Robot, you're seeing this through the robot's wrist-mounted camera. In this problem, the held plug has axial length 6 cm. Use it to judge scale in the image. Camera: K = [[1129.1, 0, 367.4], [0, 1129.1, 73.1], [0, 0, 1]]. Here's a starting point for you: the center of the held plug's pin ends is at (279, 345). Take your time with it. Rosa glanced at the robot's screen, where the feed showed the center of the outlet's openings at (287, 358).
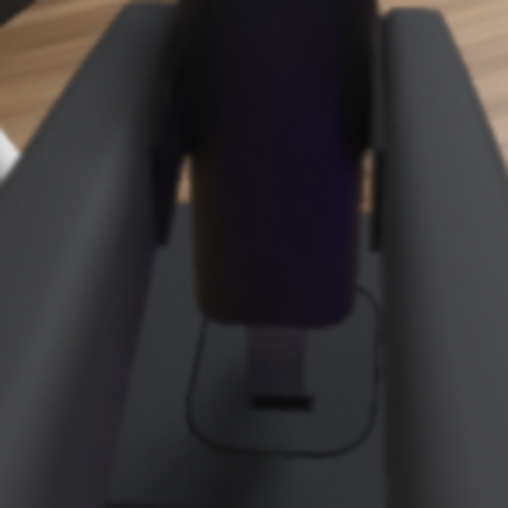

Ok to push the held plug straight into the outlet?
No. Tilt the held plug's top 3 deg away from the camera, pivoting on its tip. Turn it 3 deg clockwise, as seen from its top. Move the held plug 0.9 mm right and 1.8 mm away from the camera. Then slide it straight in.
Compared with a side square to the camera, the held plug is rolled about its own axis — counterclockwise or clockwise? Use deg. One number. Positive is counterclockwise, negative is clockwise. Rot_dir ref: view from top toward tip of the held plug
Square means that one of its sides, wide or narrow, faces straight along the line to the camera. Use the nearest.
-3
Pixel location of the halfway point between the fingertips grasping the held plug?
(284, 47)
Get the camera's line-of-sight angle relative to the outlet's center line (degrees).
40
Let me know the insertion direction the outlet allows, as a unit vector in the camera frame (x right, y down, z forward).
[-0.04, 0.81, 0.58]
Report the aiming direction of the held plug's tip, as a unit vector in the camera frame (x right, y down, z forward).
[-0.06, 0.78, 0.62]
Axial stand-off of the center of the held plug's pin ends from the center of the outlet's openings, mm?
4.4 mm
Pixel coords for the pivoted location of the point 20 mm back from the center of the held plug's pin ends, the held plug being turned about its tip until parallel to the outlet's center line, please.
(279, 219)
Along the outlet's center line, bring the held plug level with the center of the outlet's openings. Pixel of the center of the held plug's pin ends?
(279, 370)
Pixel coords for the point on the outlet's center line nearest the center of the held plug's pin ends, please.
(287, 333)
